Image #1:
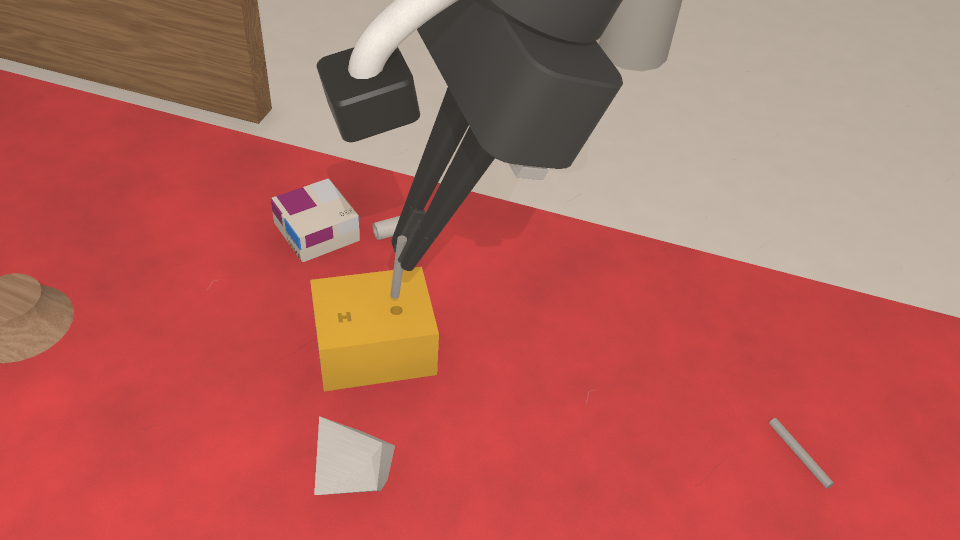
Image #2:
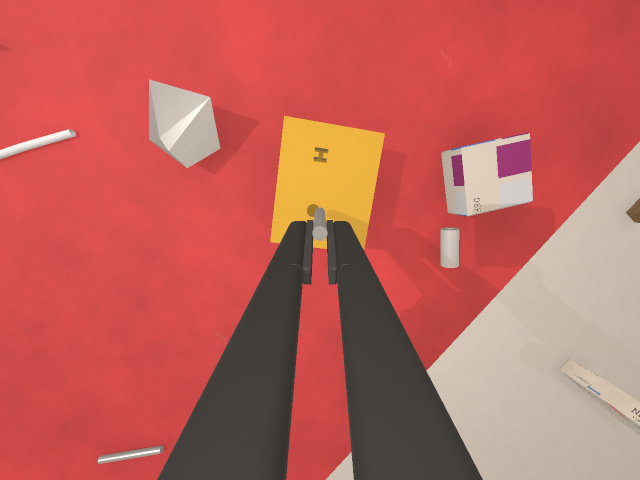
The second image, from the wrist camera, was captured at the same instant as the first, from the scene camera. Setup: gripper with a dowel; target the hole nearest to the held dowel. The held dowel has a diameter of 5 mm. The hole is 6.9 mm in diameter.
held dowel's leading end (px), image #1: (394, 295)
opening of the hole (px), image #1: (396, 310)
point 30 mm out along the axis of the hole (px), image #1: (396, 273)
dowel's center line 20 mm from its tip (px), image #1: (398, 271)
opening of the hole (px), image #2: (313, 210)
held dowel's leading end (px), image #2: (319, 212)
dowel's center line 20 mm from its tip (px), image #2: (319, 219)
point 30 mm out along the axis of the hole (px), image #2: (317, 216)
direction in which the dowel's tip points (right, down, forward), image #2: [0.00, -0.26, 0.97]
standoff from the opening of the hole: 9.6 mm
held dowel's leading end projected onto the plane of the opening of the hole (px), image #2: (318, 210)
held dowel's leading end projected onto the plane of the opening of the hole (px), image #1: (395, 306)
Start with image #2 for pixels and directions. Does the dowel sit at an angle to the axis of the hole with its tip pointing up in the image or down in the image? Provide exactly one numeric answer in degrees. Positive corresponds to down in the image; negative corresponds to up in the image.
-4
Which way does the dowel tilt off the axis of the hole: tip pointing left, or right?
right
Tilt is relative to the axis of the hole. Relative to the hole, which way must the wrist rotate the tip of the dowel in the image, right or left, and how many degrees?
Left, 5 degrees
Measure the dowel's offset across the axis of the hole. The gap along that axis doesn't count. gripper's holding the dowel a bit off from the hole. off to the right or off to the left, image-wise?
to the right
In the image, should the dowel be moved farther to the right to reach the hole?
No
